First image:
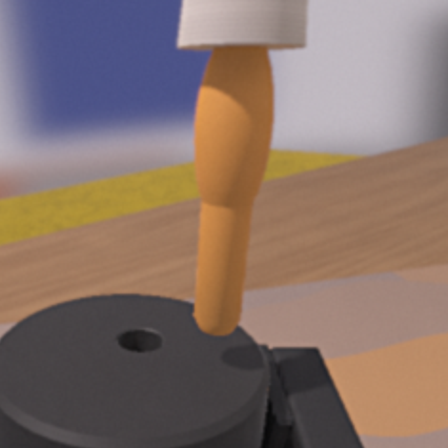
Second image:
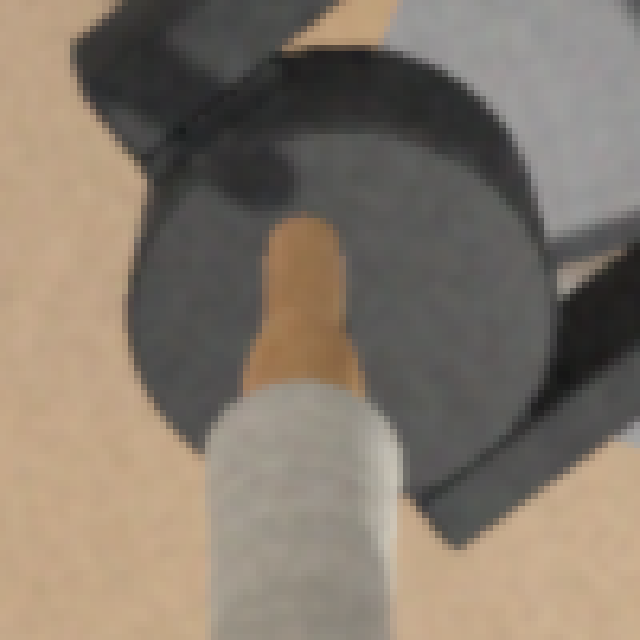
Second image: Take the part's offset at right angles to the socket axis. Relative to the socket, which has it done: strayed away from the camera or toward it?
toward
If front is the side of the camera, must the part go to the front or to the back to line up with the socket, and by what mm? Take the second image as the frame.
To the back, 11.6 mm.
